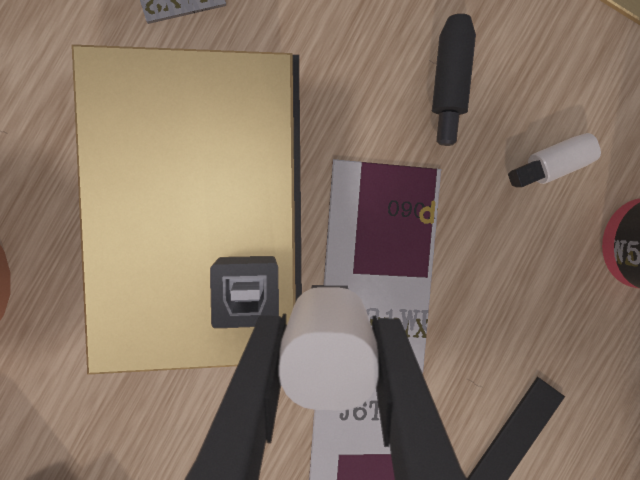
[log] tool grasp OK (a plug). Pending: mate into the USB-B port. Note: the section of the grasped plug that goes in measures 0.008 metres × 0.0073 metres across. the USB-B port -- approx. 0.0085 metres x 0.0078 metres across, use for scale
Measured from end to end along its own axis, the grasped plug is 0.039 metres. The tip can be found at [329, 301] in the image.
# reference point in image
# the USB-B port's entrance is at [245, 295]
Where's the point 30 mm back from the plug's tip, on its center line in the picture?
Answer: [328, 348]
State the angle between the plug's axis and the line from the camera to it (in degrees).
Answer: 14 degrees
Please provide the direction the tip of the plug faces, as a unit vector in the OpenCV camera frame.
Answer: [0.04, -0.09, 1.00]
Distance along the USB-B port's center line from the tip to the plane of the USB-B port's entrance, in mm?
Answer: Can't tell exactly when looking along the axis: about 0 to 5 mm. A look from the side would settle it.
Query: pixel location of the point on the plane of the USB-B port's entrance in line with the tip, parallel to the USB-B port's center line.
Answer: [327, 298]
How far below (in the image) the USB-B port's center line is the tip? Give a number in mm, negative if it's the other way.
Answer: +1.1
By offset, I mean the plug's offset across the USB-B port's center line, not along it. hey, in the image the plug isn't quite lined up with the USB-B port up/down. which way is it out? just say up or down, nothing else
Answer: down
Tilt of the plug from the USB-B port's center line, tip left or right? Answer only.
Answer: Right
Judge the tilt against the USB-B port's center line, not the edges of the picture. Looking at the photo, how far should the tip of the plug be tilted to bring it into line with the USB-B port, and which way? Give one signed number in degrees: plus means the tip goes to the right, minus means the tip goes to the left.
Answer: -10°
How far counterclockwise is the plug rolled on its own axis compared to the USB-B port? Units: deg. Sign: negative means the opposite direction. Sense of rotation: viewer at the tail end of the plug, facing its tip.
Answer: -1
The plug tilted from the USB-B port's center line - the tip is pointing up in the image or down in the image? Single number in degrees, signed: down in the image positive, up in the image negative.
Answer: -1
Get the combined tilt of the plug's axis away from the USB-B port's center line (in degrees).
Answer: 10 degrees
